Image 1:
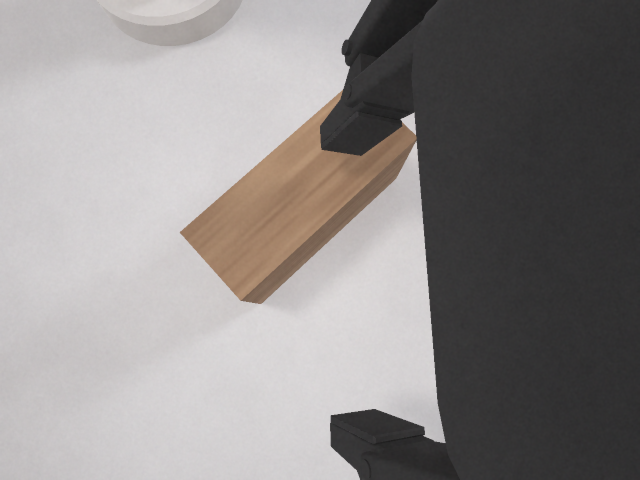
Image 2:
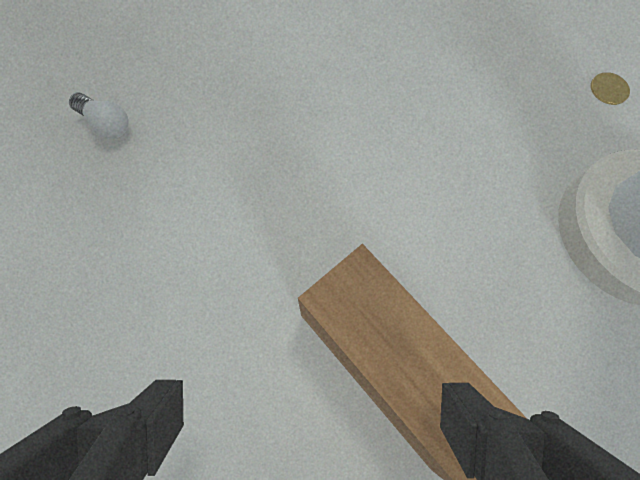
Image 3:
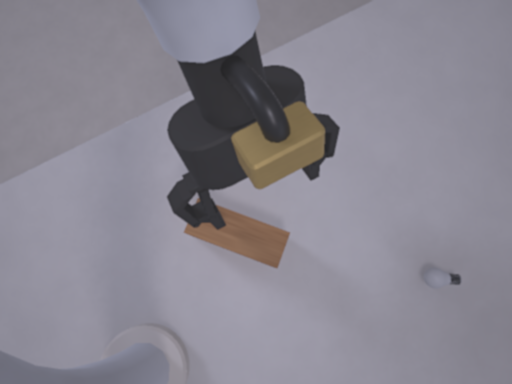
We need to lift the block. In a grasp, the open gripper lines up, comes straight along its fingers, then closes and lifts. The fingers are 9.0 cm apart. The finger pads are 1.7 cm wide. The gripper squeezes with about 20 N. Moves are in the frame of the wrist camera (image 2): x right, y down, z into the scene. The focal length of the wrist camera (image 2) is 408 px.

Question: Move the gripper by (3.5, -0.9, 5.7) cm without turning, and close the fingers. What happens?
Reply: It's held firmly, and lifts cleanly.
